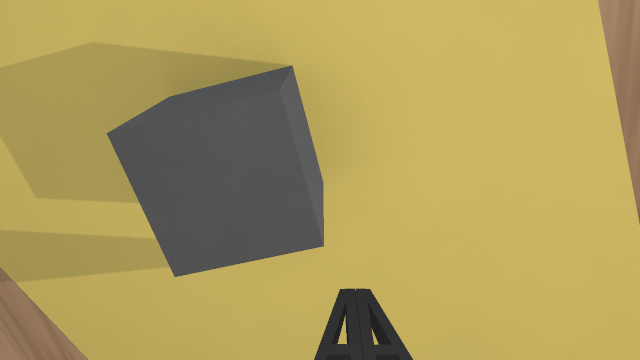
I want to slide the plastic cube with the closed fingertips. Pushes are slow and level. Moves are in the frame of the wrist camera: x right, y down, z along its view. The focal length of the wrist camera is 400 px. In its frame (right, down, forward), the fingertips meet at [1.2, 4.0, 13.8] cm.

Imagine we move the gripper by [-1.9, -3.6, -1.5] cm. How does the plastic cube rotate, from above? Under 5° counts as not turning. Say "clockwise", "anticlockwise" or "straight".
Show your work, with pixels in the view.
The push goes from [354, 294] to [298, 192].
In the view, it goes mostly up.
The center of mass is at [238, 163]. Projected to the push's height, it's at [235, 167].
The push's line passes right of the center of mass.
Pushing up, right of the center of mass, turns it counterclockwise.
Answer: anticlockwise

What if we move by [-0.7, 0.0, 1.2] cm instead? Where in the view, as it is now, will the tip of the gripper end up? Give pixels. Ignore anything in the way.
[333, 285]
